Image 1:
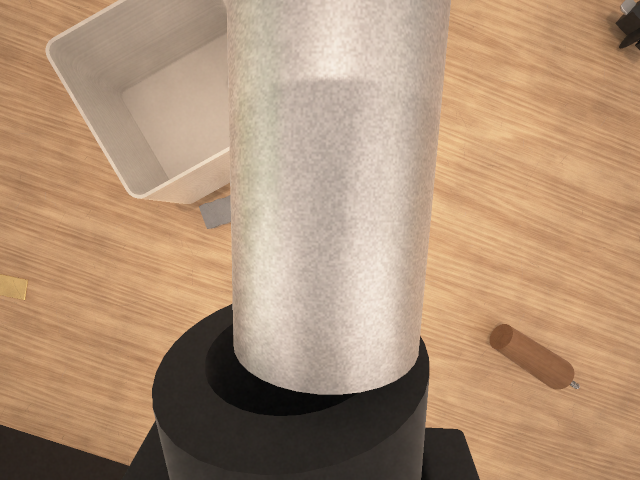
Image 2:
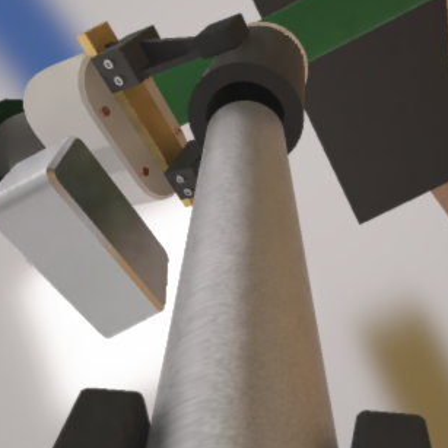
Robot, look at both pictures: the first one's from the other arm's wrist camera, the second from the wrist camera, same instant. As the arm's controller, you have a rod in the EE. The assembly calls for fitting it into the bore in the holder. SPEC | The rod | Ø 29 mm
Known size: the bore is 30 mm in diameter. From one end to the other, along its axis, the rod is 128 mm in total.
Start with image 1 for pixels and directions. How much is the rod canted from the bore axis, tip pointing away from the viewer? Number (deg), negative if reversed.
-6
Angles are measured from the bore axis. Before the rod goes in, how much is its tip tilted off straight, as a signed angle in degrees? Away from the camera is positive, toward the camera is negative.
-6°
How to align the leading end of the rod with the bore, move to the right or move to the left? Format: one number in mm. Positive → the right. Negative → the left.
-5
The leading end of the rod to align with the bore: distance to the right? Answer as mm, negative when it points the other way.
-5
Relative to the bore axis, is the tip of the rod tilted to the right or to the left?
Left
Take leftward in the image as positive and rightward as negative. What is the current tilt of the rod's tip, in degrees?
4°
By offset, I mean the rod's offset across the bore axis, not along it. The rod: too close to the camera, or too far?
Too close
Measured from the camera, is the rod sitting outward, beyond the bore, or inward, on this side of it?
Inward
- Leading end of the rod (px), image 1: (326, 333)
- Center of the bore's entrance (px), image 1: (297, 342)
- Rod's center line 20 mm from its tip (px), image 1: (330, 211)
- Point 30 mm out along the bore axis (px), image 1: (285, 165)
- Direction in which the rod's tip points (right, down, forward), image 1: [-0.03, 0.99, 0.16]
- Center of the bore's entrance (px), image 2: (245, 119)
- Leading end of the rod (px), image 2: (245, 136)
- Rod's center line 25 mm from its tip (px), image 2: (245, 171)
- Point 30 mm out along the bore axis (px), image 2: (233, 158)
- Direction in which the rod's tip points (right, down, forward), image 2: [-0.07, -0.48, 0.88]
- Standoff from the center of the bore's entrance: 3 mm
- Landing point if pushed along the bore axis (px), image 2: (246, 133)
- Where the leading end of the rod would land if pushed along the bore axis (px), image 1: (327, 350)
